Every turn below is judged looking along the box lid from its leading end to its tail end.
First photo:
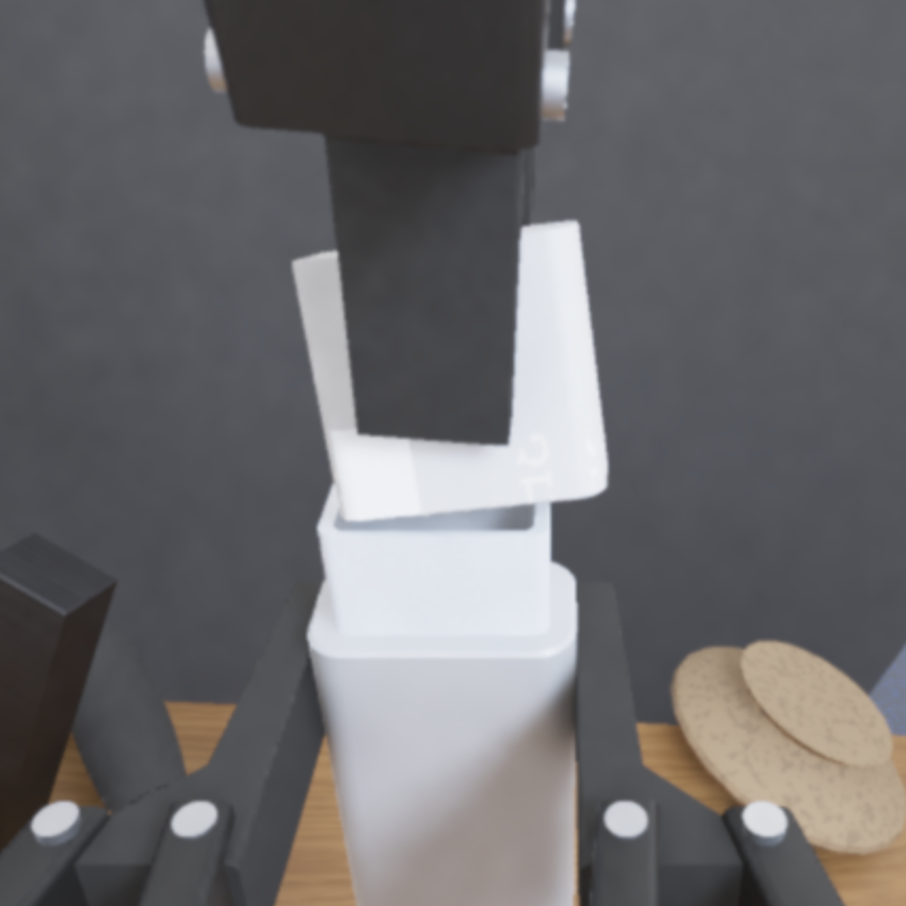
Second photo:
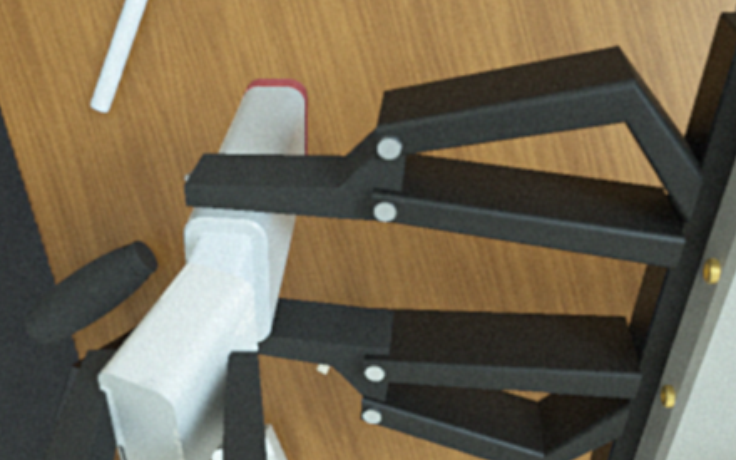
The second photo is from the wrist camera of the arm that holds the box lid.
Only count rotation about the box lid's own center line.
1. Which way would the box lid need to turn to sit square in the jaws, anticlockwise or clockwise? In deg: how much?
anticlockwise, 3.0°
